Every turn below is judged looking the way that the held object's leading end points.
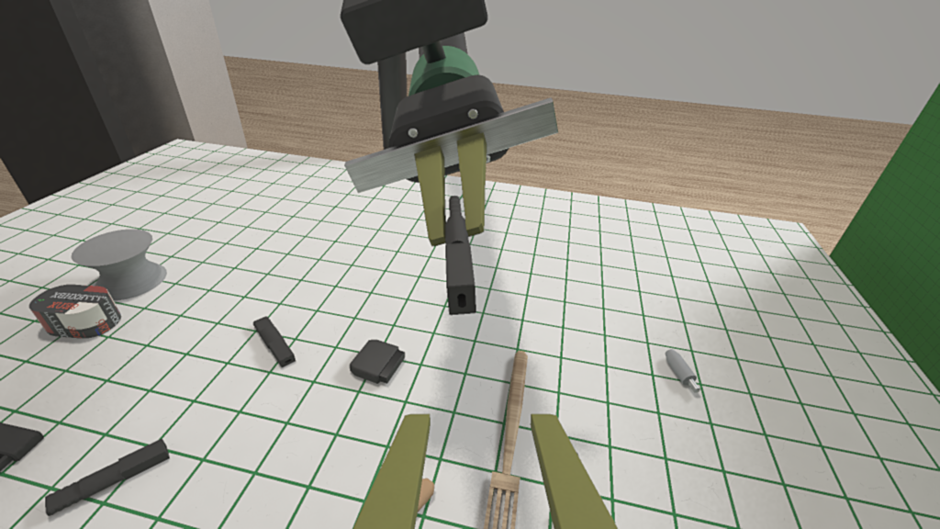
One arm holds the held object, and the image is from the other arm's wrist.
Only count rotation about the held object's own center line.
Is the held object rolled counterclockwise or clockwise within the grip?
counterclockwise

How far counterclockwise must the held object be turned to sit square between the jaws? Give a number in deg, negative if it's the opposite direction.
-13.7
